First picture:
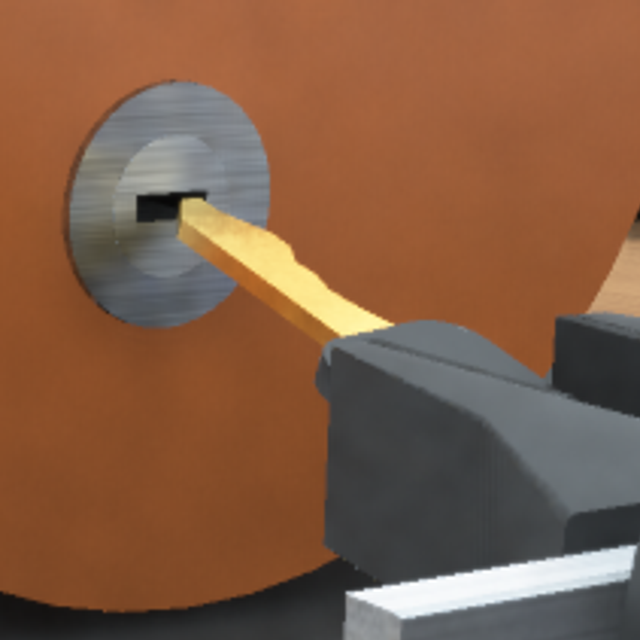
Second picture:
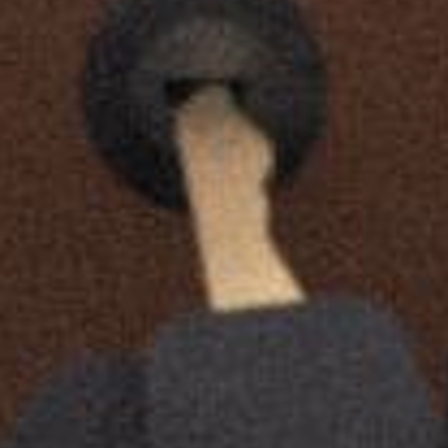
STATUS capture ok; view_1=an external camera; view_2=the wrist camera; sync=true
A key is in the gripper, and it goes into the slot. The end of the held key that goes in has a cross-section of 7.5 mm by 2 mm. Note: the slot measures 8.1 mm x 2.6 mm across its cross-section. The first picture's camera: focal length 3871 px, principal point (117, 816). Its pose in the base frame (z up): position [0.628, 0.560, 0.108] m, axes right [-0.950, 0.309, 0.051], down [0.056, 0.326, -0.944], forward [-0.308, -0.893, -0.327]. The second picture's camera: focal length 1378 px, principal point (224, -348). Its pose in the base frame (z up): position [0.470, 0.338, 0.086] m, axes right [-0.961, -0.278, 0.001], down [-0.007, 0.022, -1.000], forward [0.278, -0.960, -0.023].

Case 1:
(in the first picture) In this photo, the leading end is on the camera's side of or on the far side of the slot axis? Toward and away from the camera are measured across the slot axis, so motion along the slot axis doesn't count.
far side
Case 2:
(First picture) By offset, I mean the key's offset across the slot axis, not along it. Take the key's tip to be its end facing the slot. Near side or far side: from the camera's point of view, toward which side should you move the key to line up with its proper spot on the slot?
Near side
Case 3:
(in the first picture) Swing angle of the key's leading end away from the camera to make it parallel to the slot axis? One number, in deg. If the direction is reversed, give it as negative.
+14
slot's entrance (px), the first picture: (171, 206)
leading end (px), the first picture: (187, 208)
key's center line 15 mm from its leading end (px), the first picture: (293, 285)
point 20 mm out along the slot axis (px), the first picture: (298, 245)
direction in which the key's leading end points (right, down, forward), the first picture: [-0.64, -0.55, 0.53]
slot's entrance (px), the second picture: (204, 91)
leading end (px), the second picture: (213, 97)
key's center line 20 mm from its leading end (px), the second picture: (250, 260)
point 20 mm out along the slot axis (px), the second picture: (201, 179)
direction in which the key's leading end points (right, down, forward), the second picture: [-0.16, -0.34, 0.93]
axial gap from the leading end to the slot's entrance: 1.5 mm
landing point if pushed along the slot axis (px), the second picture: (213, 91)
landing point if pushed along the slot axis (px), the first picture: (178, 205)
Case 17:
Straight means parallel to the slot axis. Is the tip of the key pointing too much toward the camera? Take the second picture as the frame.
Yes
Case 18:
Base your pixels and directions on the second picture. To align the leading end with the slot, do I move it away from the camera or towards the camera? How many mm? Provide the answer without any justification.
0.1 mm away
